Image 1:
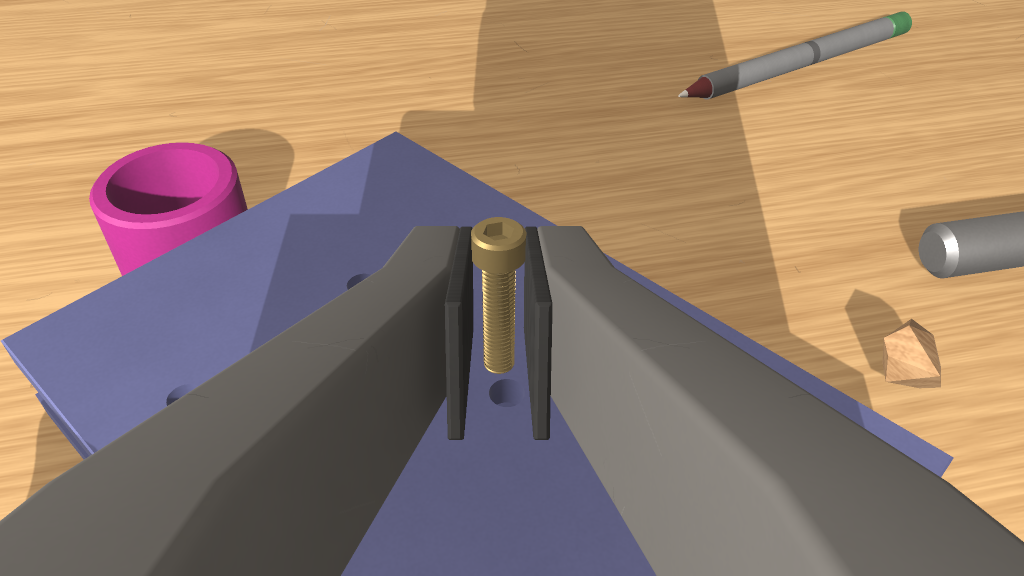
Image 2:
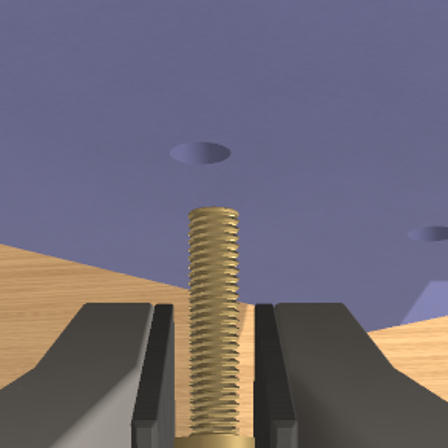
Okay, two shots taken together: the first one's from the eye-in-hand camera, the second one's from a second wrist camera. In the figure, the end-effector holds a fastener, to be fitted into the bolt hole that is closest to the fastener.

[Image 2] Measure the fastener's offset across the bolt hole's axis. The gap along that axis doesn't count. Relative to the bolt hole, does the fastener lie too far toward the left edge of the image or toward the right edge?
It lies too far toward the right edge.

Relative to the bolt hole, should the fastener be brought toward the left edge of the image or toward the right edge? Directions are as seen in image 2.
It should be brought toward the left edge.

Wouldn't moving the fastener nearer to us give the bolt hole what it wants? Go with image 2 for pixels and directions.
Yes

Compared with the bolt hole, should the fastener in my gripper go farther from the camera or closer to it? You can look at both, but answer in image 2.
It should go closer to the camera.

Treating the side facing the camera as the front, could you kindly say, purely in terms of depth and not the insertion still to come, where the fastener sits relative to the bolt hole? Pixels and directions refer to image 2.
Behind it

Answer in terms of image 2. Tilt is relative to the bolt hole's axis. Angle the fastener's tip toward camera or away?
away

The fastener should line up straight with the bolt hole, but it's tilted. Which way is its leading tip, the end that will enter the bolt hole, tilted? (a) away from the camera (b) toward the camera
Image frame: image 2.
b

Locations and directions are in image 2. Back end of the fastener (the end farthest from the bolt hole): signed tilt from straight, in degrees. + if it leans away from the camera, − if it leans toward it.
3.9°
